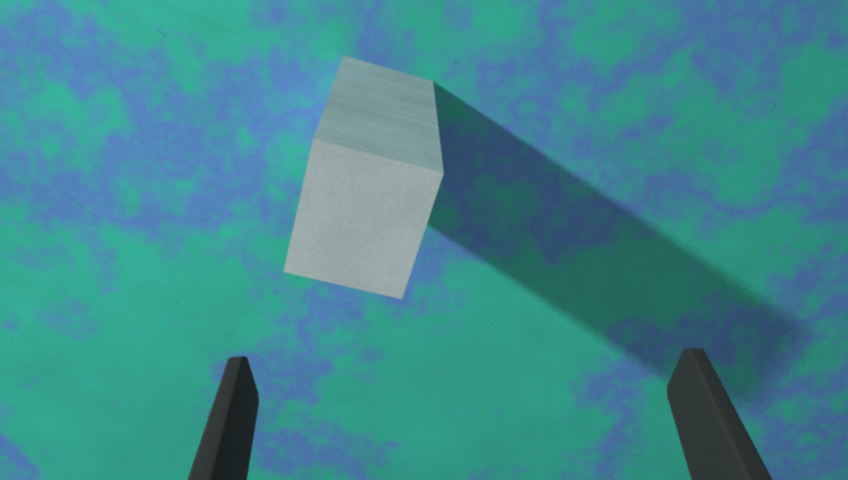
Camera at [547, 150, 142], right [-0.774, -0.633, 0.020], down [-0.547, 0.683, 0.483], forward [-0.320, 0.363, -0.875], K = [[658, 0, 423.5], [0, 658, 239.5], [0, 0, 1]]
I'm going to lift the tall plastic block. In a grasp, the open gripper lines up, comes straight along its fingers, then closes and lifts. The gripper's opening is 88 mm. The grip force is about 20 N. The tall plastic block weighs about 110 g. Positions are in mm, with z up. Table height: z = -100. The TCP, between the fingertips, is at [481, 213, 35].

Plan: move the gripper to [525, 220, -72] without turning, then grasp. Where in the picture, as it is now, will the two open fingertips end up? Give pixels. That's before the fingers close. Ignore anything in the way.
[195, 111] and [459, 108]

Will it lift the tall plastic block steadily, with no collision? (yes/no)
yes

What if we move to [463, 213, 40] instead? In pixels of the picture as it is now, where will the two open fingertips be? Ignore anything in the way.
[323, 432] and [738, 424]

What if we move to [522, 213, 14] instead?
[111, 221] and [519, 215]

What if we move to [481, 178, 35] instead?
[352, 263] and [816, 256]

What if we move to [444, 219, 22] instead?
[381, 429] and [735, 422]
